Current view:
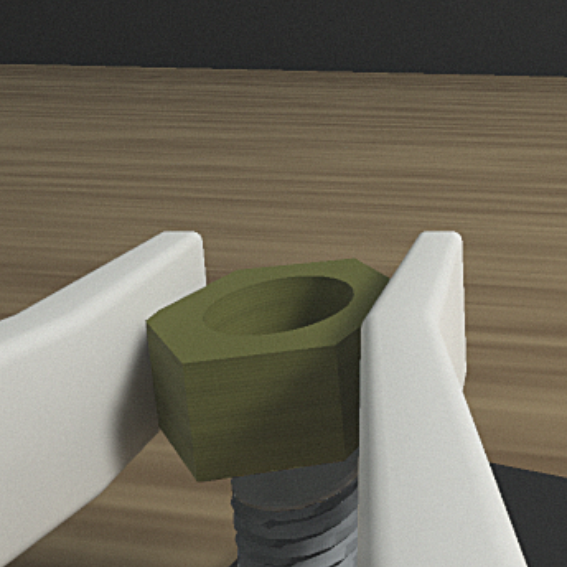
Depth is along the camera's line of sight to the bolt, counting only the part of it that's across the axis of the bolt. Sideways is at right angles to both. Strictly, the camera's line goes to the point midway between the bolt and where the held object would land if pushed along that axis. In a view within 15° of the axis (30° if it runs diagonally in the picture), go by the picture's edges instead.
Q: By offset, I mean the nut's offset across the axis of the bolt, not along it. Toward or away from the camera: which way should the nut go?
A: Away from the camera
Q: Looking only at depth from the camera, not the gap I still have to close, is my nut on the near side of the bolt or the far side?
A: It's on the near side.
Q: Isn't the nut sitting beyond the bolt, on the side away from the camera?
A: No
